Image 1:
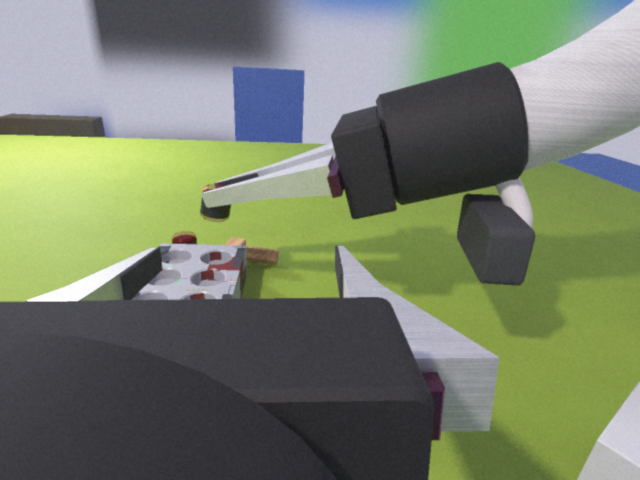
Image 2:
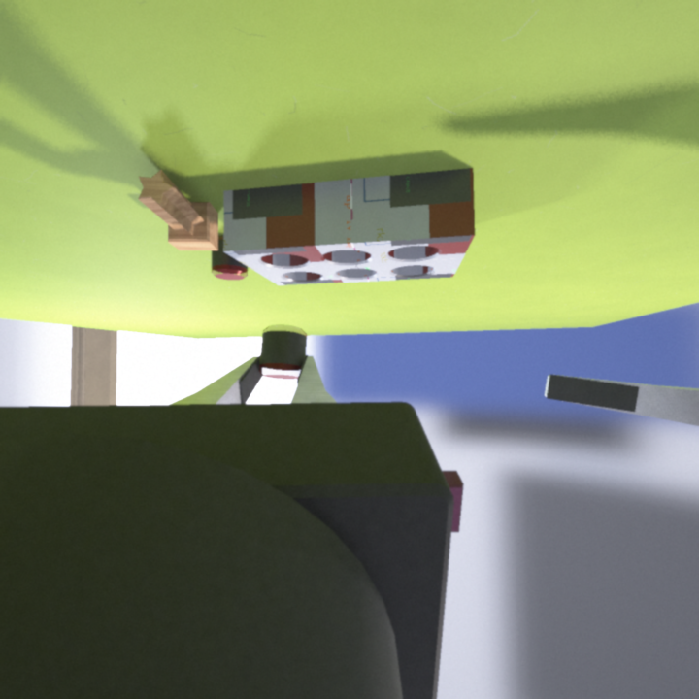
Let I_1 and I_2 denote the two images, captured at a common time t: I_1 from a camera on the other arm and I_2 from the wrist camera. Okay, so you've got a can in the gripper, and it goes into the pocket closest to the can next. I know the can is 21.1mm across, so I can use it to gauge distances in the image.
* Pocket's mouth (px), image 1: x=216, y=256
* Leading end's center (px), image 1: x=214, y=217
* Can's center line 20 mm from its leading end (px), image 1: x=218, y=192
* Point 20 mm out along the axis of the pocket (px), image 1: x=215, y=233
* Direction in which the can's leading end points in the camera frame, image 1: [-0.23, 0.89, 0.38]
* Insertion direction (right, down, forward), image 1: [-0.05, 0.91, 0.42]
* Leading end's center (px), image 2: x=285, y=329
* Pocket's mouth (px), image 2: x=284, y=261
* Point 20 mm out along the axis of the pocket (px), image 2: x=284, y=302
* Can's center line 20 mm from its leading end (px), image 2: x=282, y=370
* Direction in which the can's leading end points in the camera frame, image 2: [0.04, -0.97, 0.22]
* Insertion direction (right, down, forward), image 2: [-0.01, -1.00, 0.04]
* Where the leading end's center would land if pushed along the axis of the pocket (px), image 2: x=285, y=261
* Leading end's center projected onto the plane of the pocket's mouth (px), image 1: x=217, y=257
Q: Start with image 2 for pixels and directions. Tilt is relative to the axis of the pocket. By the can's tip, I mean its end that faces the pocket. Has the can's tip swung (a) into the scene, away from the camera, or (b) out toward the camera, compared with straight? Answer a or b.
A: a
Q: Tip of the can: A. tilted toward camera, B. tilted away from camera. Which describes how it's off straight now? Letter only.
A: B
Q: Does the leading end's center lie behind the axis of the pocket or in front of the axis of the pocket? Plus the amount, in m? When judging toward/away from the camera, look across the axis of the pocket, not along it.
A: In front, 0.0004 m
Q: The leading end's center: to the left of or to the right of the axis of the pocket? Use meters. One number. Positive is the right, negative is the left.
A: 0.0003
